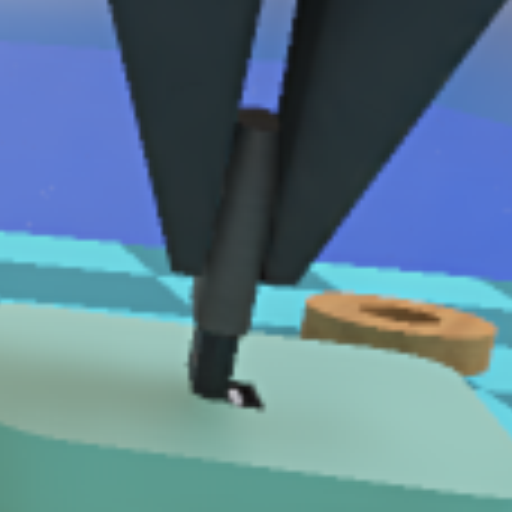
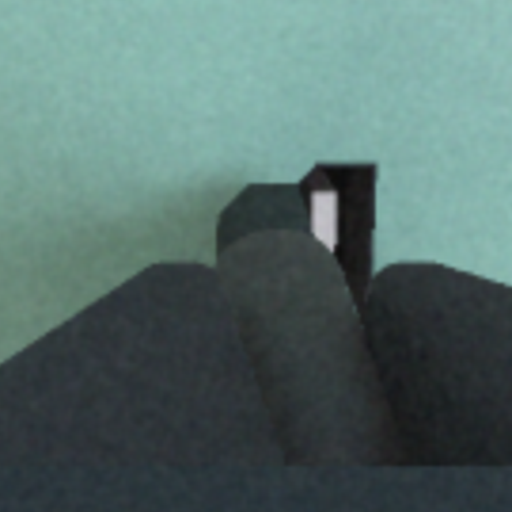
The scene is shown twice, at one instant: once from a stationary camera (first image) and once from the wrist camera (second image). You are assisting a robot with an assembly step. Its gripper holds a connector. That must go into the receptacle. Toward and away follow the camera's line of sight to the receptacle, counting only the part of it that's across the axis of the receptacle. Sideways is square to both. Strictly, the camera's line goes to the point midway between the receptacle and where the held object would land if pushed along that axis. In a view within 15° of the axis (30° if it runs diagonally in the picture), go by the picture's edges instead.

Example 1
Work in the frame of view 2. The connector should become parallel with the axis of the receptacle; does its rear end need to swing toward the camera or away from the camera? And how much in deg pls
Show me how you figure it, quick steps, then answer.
If it were straight, the connector would be seen about 19° from end-on
It's seen about 26° from end-on
Its rear end leans 26 - 19 = 7° away from the camera, so its leading end points toward the camera
=> 7° toward
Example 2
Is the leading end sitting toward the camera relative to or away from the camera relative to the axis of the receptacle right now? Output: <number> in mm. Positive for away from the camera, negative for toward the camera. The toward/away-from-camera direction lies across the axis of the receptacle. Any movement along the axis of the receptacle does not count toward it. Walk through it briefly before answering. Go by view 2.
View 2: leading end at [252, 292], receptacle at [323, 288]
View 1: leading end at [206, 381], receptacle at [237, 393]
Let g be the gap along the axis, d the offset away from view 2's camera, and s the offset to the right in view 2
s ≈ -4.0 mm
In view 2 it looks -1.5 mm out along the axis: 0.34 g + 0.94 d + 0.05 s = -1.5
In view 1 it looks 0.9 mm out along the axis: 0.98 g - 0.18 d + 0.11 s = 0.9
Solving: g = 1.0 mm, d = -1.8 mm
=> -1.8
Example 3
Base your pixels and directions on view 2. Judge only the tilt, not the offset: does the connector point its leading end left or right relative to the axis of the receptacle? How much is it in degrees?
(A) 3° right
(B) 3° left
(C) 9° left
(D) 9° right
A
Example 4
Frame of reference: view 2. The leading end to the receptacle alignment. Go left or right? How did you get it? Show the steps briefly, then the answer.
Leading end at [252, 292], receptacle at [323, 288]
Gap along the axis ≈ 1.1 mm
Pushed straight in, it lands at [250, 286]
Its miss has a component of 67.0 px left
Scale that way ≈ 16.95 px/mm
Offset = 67.0 / 16.95 = 4.0 mm
=> right
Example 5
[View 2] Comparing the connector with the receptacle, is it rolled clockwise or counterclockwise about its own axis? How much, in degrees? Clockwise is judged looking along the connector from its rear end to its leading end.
0°
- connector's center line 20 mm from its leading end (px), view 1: [234, 237]
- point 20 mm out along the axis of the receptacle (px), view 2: [383, 414]
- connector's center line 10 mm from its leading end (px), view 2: [272, 373]
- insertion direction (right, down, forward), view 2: [0.00, -0.21, 0.98]
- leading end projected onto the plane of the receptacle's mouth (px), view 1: [204, 389]
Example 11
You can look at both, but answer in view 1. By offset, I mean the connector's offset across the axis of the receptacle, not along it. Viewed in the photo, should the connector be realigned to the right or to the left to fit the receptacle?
Right
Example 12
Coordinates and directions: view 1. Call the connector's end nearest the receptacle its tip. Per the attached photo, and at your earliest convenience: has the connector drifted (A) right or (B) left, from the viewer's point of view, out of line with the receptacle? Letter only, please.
B
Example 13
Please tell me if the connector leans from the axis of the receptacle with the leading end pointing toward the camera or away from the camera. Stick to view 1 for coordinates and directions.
away
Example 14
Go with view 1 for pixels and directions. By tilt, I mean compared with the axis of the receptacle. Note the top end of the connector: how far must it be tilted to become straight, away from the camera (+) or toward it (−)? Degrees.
8°
